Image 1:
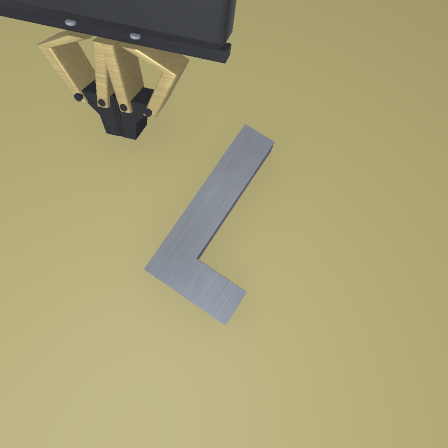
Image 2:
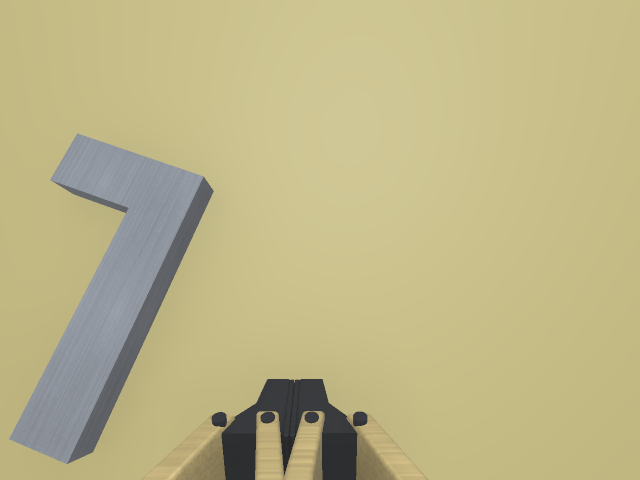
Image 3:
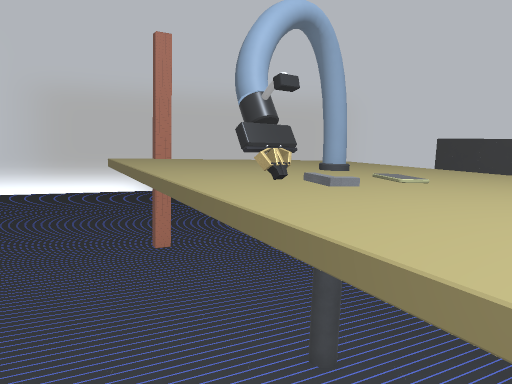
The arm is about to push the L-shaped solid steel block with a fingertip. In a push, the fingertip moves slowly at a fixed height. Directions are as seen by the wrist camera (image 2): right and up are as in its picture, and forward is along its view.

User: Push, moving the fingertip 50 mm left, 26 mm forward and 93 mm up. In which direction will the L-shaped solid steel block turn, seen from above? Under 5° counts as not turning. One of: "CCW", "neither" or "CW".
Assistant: CCW

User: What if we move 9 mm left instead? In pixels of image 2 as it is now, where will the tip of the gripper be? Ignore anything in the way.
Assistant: (270, 402)
